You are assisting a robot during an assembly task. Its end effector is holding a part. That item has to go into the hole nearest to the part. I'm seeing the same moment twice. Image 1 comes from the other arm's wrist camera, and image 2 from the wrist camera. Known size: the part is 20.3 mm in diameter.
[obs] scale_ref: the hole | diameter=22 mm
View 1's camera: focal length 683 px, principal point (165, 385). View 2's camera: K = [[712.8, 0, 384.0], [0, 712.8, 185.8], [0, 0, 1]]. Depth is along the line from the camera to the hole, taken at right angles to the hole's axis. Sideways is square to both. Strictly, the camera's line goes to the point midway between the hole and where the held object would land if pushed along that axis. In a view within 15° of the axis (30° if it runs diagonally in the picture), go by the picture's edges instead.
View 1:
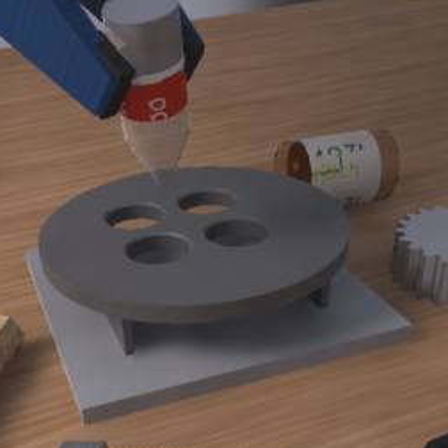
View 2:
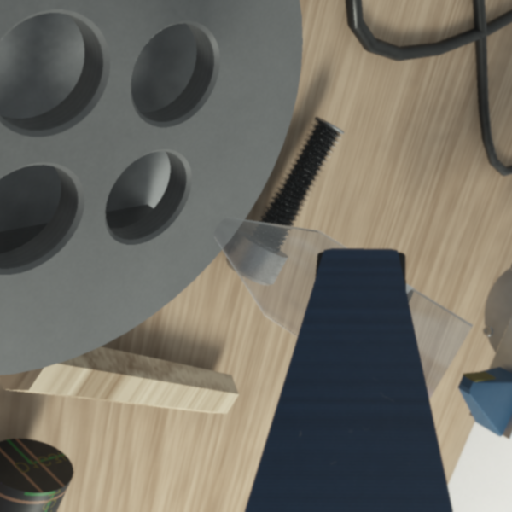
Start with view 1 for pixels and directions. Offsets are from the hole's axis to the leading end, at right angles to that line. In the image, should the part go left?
Yes
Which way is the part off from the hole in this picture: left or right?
right
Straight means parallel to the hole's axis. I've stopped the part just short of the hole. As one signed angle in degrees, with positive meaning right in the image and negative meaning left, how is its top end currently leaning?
-3.5°
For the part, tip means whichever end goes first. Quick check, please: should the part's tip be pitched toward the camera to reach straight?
Yes
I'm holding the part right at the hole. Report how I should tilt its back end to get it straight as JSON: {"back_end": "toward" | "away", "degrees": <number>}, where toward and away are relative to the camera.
{"back_end": "away", "degrees": 13.4}
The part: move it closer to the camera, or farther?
Closer
